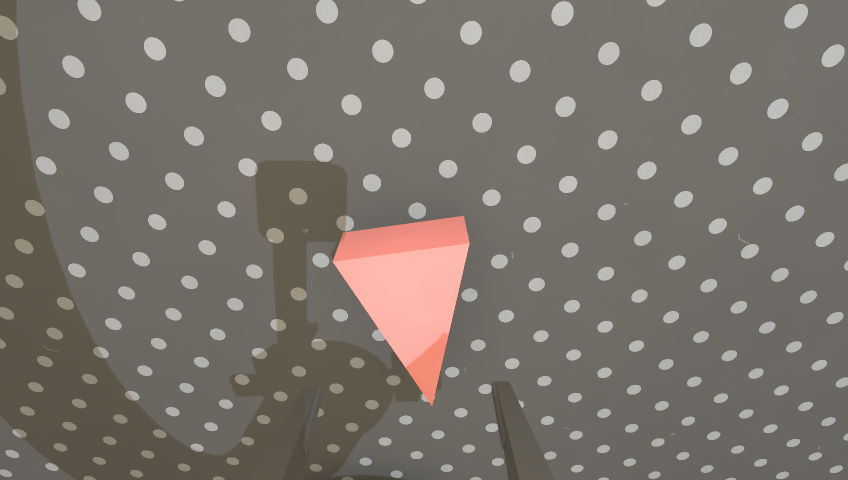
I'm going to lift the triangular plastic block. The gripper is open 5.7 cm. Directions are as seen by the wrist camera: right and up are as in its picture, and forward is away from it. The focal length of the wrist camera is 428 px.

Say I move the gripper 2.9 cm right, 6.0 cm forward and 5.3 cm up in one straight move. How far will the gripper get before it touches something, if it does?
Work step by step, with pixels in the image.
Path of the gripper's tip: [406, 387] to [473, 233]
Height above the table: 8.2 cm to 0.5 cm
After 6.1 cm, a finger hits the triangular plastic block at [391, 273].
Answer: About 6.1 cm
